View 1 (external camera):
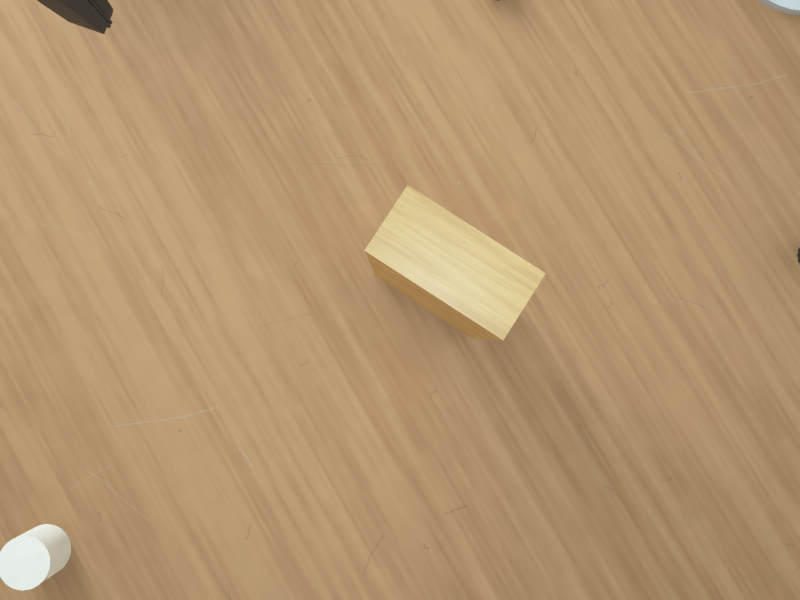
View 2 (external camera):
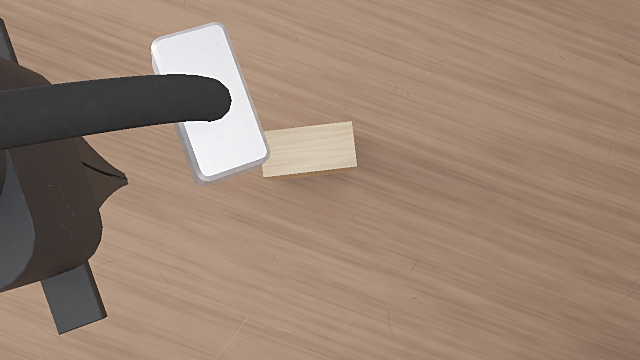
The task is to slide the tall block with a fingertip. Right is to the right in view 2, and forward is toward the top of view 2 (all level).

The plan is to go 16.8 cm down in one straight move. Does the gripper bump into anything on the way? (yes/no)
no
